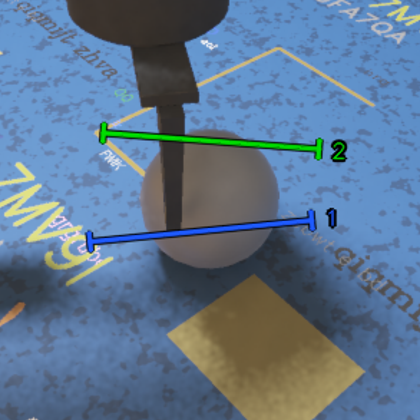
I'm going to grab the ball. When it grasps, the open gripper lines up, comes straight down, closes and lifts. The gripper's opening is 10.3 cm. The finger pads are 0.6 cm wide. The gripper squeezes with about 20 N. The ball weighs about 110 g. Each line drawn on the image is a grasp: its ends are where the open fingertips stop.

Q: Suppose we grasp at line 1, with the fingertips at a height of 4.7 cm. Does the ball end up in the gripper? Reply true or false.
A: false
